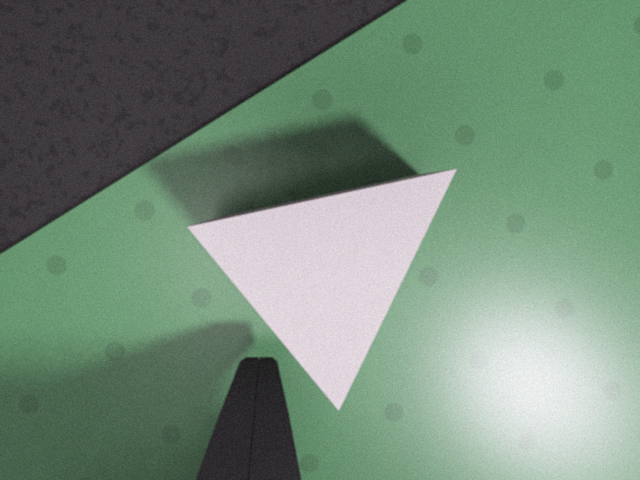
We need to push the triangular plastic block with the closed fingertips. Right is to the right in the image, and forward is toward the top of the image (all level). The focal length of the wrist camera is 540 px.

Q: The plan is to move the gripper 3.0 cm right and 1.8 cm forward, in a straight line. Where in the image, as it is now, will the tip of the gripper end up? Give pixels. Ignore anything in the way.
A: [381, 290]

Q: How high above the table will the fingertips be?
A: 1.3 cm

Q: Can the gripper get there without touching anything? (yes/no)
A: no

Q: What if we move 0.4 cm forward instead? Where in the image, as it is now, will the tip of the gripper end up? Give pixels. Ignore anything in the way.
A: [259, 345]

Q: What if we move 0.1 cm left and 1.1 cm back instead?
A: [254, 406]
